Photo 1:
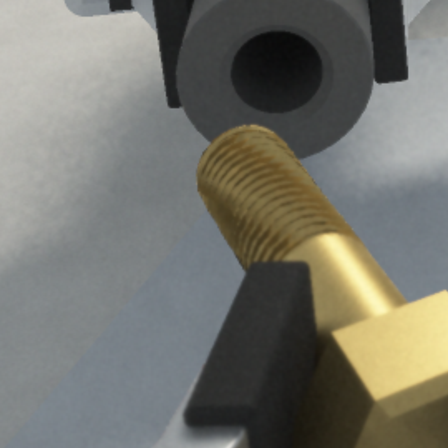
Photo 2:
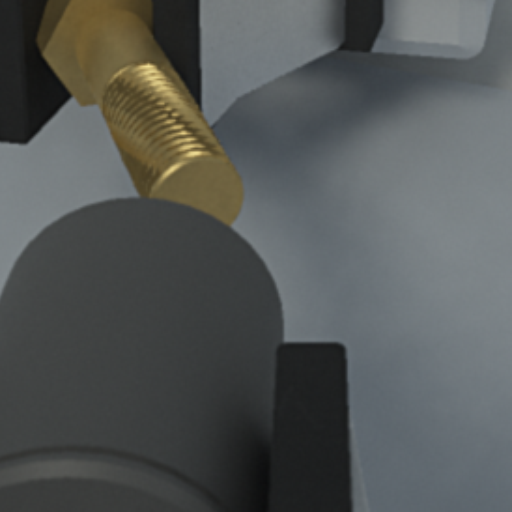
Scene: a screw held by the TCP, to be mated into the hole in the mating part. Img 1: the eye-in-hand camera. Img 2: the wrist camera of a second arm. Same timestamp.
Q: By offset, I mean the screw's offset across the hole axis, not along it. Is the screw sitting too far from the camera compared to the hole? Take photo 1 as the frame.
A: Yes
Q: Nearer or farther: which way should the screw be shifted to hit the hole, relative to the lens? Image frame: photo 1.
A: Nearer
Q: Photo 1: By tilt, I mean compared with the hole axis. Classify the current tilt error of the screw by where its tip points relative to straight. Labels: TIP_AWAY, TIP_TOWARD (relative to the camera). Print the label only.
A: TIP_AWAY
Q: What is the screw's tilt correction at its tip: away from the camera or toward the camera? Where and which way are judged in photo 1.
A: The tip needs 4.7° toward the camera.
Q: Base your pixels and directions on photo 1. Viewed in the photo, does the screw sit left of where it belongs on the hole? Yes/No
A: Yes
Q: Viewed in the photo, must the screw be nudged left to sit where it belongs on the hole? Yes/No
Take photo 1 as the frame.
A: No
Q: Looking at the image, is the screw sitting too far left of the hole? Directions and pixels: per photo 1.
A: Yes
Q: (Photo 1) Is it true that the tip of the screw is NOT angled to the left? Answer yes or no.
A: no
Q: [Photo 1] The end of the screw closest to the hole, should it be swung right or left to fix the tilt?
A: It should be swung right.
